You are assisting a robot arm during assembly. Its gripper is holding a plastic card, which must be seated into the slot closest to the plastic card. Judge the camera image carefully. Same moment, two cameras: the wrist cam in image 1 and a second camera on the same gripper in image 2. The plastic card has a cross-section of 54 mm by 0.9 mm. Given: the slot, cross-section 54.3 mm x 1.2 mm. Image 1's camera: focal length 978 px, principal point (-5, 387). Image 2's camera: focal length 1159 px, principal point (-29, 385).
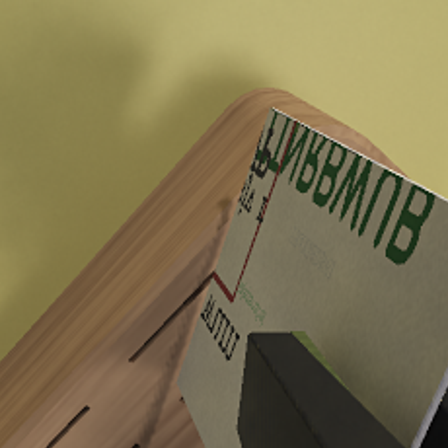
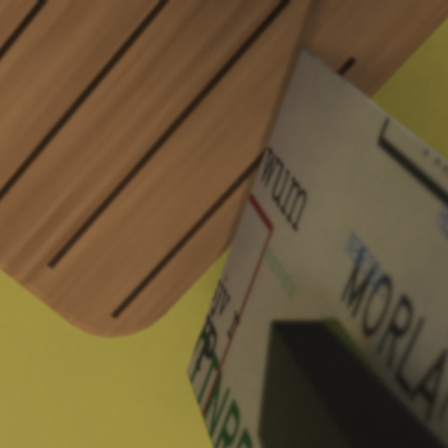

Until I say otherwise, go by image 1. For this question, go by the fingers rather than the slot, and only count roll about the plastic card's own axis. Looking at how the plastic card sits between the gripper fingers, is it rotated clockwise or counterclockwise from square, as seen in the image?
Clockwise

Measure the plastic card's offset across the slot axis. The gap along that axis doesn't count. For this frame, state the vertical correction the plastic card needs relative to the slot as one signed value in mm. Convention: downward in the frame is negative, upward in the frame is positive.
-3.1 mm

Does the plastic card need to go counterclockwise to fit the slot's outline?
No

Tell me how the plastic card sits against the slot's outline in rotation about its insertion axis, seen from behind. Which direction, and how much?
Counterclockwise, 25.7 degrees

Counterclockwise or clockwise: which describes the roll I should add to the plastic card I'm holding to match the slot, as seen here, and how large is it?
Clockwise, 25.7°.

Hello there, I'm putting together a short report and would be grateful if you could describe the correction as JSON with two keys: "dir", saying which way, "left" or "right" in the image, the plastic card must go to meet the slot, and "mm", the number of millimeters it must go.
{"dir": "right", "mm": 1.9}

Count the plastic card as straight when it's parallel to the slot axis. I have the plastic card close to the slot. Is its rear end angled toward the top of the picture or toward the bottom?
Top

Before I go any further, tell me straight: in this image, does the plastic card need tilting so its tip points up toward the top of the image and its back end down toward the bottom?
Yes
